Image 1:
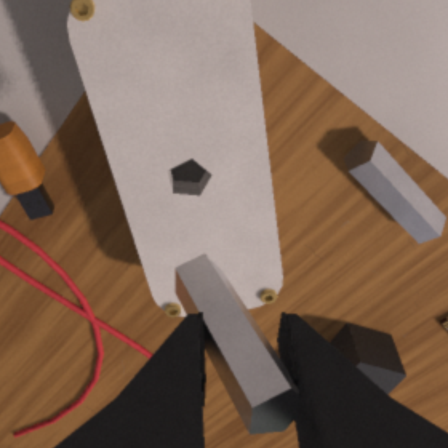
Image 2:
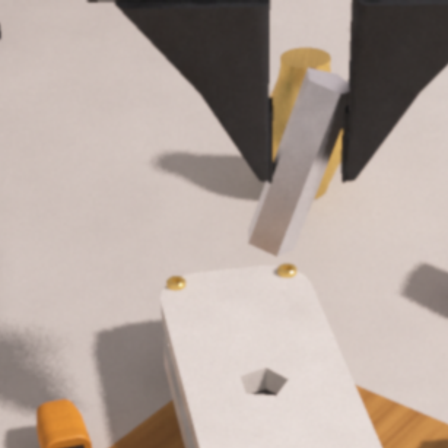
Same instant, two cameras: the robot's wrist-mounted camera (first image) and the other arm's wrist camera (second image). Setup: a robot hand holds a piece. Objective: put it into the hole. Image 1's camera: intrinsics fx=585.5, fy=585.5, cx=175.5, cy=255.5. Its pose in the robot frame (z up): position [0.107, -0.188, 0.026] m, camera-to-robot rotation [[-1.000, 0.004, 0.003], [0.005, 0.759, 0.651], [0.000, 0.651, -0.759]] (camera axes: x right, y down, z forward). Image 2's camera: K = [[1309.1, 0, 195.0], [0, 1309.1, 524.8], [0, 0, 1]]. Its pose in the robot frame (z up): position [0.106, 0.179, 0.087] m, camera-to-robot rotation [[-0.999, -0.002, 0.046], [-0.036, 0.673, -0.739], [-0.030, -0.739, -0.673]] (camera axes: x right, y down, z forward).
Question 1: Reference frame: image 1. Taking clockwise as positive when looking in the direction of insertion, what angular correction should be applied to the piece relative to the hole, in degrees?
-12°

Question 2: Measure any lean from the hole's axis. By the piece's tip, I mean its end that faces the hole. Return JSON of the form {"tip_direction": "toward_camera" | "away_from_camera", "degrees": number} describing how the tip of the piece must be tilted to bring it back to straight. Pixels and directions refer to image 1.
{"tip_direction": "toward_camera", "degrees": 3}

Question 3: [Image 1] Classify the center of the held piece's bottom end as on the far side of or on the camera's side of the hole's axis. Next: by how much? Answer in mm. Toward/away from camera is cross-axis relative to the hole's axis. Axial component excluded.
0 mm

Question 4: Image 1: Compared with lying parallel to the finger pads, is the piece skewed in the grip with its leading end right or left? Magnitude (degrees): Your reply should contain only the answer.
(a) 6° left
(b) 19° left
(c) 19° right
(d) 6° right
b

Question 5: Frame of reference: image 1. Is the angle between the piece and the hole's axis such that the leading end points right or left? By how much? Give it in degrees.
19° left
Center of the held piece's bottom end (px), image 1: (196, 275)
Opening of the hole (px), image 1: (188, 178)
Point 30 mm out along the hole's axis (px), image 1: (191, 246)
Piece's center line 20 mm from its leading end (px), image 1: (230, 334)
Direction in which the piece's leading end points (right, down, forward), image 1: [-0.32, -0.57, 0.76]
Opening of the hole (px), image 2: (263, 382)
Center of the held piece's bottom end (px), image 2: (268, 242)
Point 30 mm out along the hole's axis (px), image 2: (264, 282)
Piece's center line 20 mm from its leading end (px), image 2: (297, 166)
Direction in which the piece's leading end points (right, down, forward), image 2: [-0.30, 0.74, 0.61]
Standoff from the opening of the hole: 41 mm
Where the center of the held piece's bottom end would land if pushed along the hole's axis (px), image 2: (267, 381)
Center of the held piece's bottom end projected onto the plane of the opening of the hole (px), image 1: (192, 178)

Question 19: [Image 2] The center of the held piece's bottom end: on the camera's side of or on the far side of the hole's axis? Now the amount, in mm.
0 mm

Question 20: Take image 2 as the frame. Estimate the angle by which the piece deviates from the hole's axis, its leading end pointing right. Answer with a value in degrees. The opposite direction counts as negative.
-19

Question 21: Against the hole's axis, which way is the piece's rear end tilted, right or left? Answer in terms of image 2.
Right
